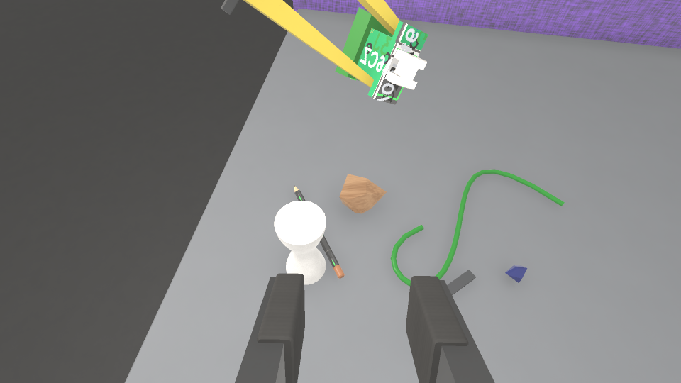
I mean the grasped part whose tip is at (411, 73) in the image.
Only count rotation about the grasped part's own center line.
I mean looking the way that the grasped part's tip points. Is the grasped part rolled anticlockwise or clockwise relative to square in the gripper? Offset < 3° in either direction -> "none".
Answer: Clockwise
